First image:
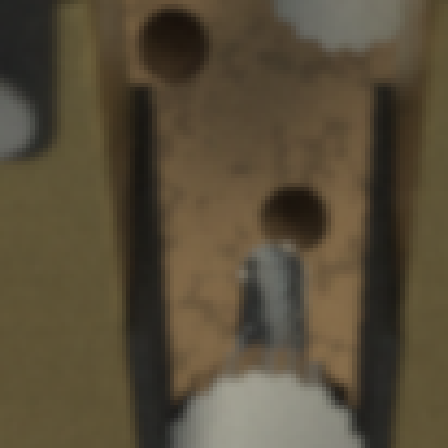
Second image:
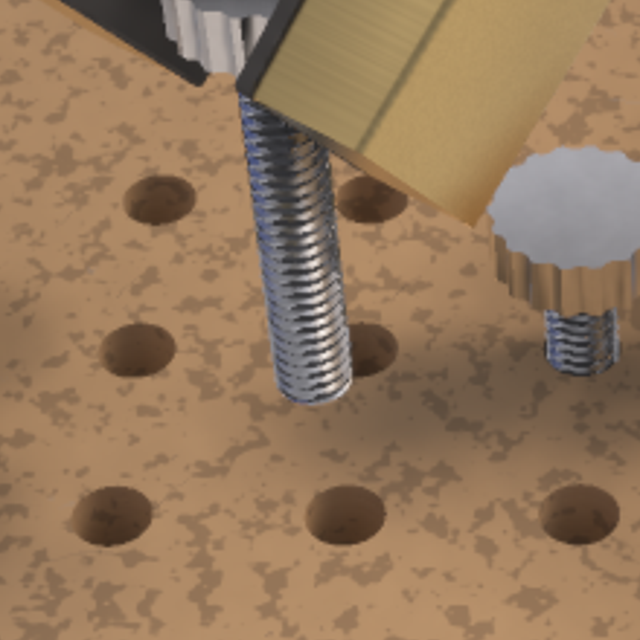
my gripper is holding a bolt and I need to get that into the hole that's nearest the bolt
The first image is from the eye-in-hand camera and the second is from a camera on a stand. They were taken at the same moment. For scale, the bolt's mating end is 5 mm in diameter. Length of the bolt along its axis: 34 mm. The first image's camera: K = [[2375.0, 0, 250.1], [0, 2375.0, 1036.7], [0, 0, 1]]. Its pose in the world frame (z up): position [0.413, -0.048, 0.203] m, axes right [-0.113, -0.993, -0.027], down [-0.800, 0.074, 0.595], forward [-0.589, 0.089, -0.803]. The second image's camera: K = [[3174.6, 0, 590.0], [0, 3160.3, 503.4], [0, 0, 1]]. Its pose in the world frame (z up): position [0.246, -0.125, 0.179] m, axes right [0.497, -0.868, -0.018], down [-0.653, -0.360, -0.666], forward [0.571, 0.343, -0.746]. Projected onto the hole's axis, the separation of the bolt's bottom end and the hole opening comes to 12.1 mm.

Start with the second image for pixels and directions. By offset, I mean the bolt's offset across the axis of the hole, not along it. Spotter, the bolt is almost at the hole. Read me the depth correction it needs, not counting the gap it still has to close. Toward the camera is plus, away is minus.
+0.8 mm
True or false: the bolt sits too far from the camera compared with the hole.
True
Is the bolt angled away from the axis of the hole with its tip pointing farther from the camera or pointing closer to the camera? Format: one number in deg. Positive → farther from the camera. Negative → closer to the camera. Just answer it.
0
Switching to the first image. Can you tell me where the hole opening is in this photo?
(294, 220)
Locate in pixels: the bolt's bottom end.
(275, 275)
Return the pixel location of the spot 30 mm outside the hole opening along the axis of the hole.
(288, 366)
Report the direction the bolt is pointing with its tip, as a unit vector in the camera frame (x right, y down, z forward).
[0.03, -0.59, 0.80]
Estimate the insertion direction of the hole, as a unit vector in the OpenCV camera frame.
[0.03, -0.59, 0.80]
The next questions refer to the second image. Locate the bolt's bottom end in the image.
(314, 380)
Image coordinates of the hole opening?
(345, 515)
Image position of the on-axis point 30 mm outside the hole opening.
(306, 177)
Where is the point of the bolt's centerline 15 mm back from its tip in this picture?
(293, 206)
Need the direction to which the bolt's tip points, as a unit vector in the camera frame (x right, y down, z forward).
[0.02, 0.67, 0.75]
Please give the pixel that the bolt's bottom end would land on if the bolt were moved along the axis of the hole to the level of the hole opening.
(329, 508)
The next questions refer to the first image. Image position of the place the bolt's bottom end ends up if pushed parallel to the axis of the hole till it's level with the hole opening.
(278, 221)
